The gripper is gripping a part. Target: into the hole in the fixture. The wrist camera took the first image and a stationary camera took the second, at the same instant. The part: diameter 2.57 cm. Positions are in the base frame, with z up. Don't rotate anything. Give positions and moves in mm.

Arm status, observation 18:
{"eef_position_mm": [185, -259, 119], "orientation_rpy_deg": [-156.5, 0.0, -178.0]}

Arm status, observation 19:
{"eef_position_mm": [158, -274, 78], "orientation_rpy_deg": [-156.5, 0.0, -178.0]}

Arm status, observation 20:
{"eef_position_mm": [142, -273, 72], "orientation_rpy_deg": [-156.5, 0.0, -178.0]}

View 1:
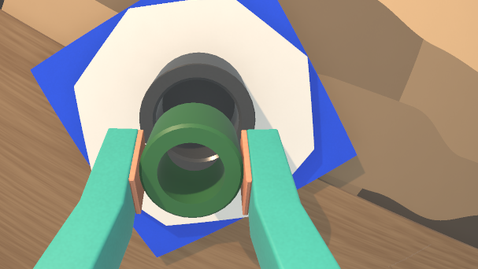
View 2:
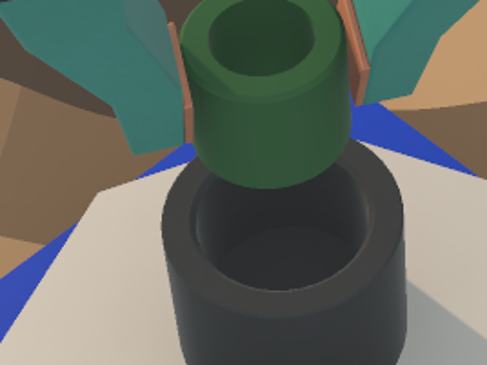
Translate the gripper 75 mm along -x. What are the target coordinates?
[67, -273, 72]

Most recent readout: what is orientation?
[-156.5, 0.0, -178.0]
